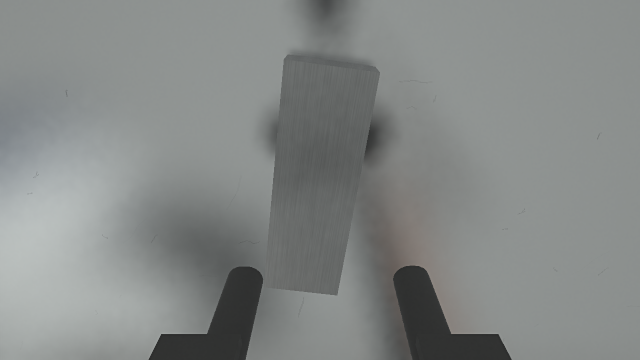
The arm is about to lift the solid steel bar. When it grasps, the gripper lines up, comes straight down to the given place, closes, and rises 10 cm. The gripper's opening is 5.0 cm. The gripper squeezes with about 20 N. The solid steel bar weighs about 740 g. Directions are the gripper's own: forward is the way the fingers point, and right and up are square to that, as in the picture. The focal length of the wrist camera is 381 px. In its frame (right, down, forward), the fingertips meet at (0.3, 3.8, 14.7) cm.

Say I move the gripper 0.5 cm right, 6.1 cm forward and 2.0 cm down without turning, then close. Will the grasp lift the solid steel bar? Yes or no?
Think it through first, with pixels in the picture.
Open fingertips: (292, 236) and (382, 235)
Their height above the table: 0.8 cm
Way in: a finger hits the solid steel bar at (282, 237).
Answer: No

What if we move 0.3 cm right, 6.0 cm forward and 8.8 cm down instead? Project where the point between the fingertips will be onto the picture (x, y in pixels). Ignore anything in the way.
(333, 329)

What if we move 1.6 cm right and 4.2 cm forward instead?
(360, 221)

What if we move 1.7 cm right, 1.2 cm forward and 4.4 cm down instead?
(364, 338)
